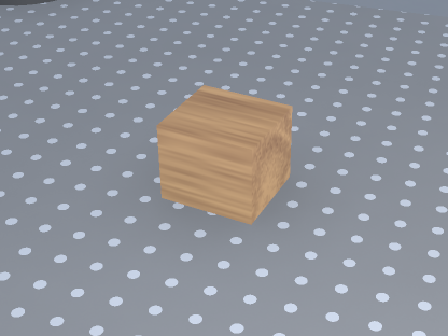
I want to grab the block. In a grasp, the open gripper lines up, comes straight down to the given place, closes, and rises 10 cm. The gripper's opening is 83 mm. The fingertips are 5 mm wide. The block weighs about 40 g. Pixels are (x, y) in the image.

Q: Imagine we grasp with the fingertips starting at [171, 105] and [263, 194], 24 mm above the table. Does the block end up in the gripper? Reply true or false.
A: true
